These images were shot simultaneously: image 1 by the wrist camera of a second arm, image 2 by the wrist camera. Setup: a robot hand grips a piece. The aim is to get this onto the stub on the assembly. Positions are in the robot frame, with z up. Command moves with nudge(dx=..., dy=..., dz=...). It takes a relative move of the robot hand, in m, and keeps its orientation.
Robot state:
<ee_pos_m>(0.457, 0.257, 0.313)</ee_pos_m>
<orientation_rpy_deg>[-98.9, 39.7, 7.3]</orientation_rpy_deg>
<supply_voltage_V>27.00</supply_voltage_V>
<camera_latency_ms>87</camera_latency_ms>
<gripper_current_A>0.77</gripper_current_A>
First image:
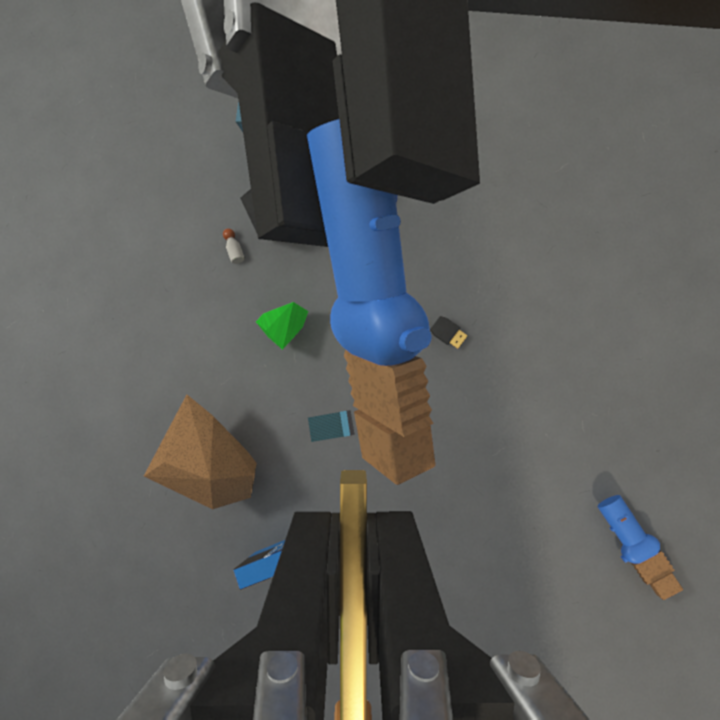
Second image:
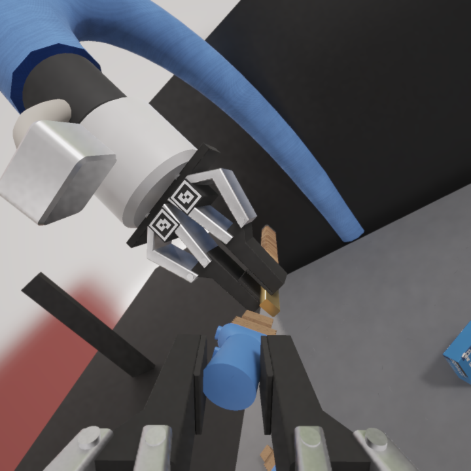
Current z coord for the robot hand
0.313 m
